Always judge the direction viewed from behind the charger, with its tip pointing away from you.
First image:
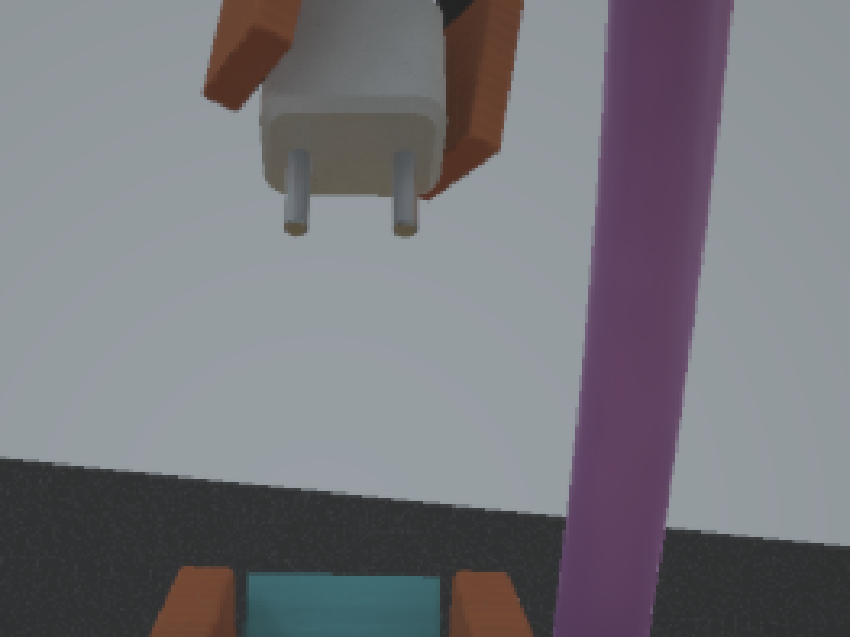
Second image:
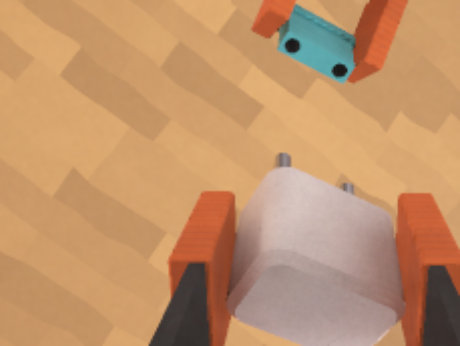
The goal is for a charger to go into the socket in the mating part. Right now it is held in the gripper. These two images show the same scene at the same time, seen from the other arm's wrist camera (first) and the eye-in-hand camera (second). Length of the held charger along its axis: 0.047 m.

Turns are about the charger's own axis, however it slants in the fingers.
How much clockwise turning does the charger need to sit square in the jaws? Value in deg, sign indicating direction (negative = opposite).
-30

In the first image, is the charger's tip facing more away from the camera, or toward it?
toward

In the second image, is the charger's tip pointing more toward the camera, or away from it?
away
